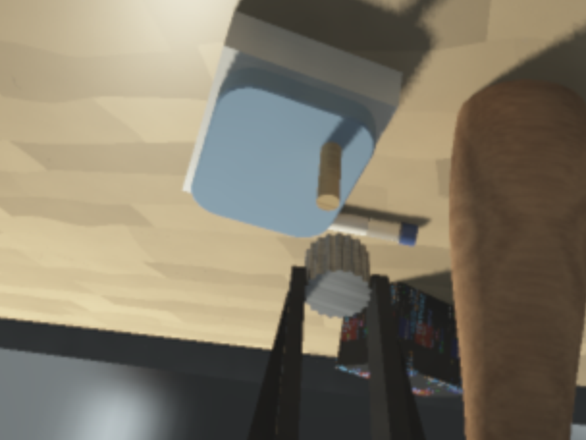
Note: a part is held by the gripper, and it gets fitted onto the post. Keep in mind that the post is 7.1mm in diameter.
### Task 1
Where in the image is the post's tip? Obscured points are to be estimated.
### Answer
(327, 202)
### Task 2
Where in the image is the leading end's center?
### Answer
(337, 257)
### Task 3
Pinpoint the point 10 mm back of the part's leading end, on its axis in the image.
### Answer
(337, 283)
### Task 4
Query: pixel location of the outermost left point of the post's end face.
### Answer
(316, 202)
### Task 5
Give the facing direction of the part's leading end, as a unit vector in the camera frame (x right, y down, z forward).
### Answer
[0.01, -0.62, 0.79]
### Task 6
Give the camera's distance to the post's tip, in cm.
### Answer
17.7 cm
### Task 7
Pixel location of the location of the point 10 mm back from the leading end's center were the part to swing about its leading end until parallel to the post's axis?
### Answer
(335, 287)
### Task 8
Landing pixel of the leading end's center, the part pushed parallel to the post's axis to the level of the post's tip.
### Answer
(339, 192)
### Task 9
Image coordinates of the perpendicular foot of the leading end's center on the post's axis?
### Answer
(323, 267)
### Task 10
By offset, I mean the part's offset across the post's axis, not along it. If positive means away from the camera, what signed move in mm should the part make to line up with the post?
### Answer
+4.6 mm
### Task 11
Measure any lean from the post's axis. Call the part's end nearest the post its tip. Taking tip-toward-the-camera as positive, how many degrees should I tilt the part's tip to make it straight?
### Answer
9 degrees
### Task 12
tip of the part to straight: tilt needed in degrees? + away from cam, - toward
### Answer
-9°
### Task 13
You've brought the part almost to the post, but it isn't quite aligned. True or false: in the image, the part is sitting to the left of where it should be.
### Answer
False
